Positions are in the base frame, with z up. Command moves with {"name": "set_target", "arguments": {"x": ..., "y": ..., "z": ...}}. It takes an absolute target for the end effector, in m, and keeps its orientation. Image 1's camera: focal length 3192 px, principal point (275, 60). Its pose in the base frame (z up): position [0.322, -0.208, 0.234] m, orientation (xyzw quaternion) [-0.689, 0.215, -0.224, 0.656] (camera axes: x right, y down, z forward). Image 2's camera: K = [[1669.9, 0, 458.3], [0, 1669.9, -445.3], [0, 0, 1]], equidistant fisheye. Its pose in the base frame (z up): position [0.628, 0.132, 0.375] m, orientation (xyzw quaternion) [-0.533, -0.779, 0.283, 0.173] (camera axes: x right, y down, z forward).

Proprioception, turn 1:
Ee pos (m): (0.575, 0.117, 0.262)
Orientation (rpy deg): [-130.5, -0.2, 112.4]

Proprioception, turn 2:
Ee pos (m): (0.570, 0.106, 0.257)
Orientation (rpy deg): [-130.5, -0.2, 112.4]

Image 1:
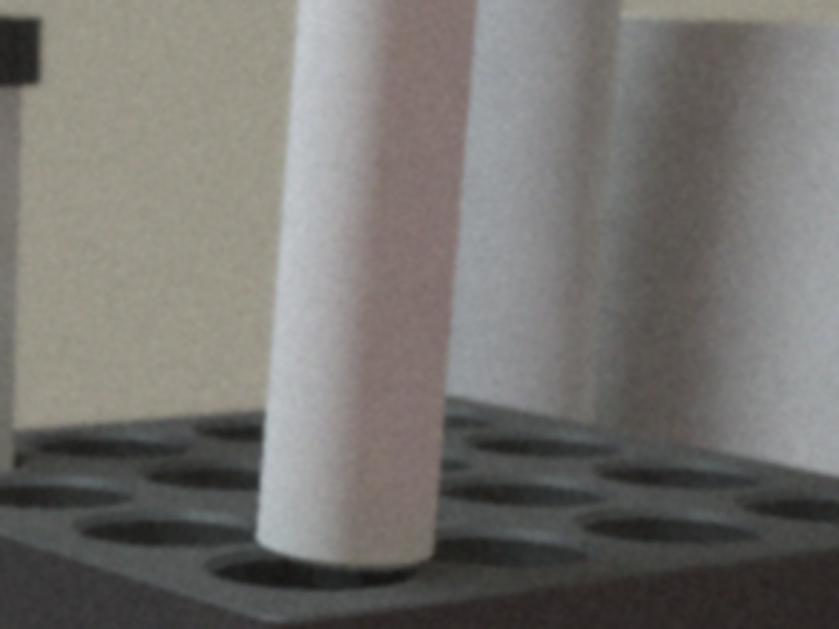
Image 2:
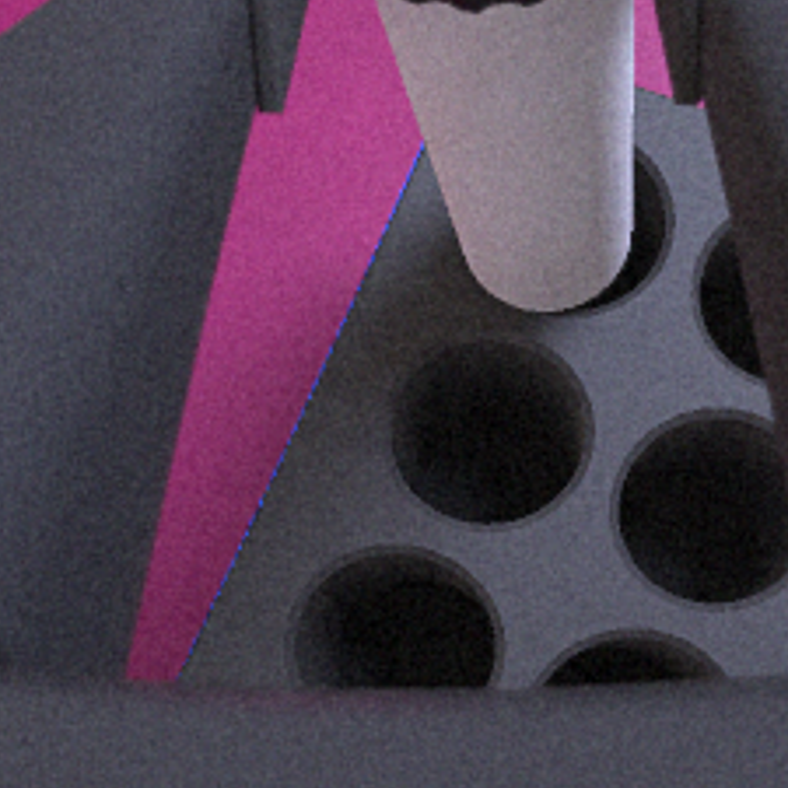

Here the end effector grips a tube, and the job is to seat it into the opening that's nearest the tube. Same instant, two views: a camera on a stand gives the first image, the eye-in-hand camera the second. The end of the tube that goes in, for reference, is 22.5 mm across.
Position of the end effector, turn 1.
(0.575, 0.117, 0.262)
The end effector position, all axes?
(0.570, 0.106, 0.257)
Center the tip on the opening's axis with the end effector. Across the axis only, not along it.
{"name": "set_target", "arguments": {"x": 0.566, "y": 0.109, "z": 0.257}}
